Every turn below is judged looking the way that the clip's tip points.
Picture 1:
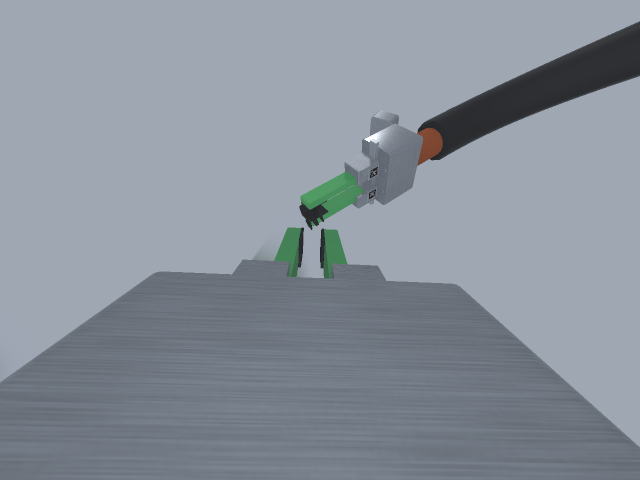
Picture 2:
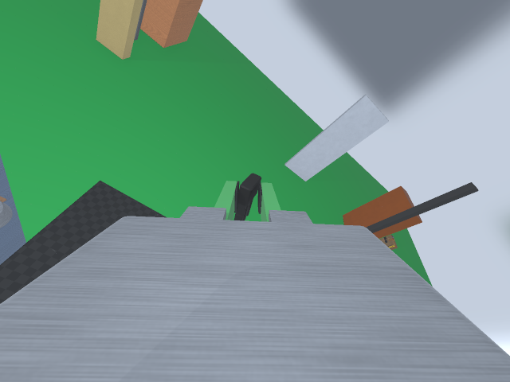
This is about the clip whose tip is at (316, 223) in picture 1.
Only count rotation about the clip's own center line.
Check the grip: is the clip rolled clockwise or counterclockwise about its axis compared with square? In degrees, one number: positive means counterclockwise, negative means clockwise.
-23.4
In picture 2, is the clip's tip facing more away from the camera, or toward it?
Away
